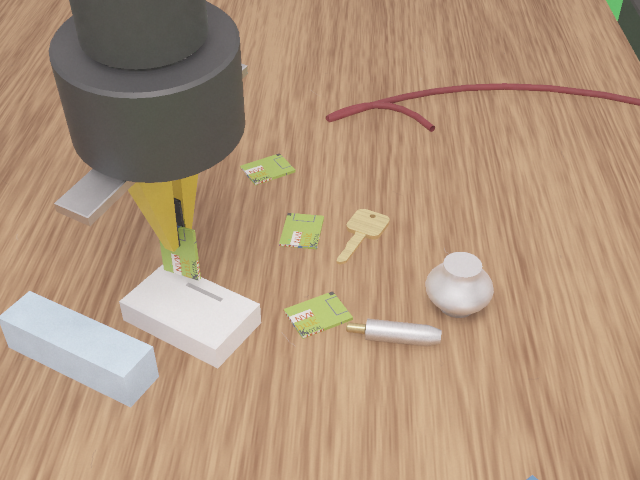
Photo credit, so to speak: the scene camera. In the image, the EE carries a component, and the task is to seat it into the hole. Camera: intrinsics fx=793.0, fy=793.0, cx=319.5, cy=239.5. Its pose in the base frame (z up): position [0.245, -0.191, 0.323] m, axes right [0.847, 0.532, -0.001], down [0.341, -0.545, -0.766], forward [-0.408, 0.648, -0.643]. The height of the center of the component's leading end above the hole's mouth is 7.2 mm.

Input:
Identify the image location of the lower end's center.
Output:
(182, 274)
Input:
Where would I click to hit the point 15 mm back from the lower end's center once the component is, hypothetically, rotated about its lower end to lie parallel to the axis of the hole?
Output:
(179, 254)
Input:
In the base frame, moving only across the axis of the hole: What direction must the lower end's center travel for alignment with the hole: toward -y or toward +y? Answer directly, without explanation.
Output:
+y
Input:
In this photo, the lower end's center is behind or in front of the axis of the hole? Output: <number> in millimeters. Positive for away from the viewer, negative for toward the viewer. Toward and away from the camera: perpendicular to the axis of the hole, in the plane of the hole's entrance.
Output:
+9
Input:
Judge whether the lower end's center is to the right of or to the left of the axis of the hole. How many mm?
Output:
left, 11 mm
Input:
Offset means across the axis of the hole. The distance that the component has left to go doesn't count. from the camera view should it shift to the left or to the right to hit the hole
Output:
to the right
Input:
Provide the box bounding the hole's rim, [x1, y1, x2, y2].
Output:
[185, 282, 223, 301]
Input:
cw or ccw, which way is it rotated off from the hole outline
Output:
ccw
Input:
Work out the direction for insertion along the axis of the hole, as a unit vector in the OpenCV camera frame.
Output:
[0.00, 0.77, 0.64]
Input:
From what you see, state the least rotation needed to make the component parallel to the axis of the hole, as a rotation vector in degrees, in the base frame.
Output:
[6, 5, 0]
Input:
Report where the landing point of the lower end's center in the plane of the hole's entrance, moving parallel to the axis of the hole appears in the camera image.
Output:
(183, 284)
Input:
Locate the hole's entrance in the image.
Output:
(204, 292)
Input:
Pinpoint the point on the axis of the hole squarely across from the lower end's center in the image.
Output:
(202, 282)
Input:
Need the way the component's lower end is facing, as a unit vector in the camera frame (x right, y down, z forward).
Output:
[0.02, 0.85, 0.53]
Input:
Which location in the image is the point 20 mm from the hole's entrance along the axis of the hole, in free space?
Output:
(200, 265)
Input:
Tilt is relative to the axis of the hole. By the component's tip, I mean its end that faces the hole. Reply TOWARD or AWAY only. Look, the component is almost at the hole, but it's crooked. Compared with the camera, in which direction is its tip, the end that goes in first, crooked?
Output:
TOWARD
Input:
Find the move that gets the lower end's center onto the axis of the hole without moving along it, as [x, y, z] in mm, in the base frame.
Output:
[13.8, 1.1, 0.0]
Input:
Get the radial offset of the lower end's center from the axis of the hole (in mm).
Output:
14 mm
